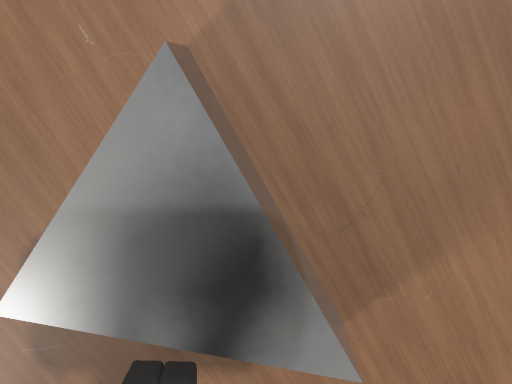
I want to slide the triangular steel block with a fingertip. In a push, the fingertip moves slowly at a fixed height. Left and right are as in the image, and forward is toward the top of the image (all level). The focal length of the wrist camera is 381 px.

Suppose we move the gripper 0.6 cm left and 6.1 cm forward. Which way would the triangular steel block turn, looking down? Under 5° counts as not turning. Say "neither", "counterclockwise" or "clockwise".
clockwise
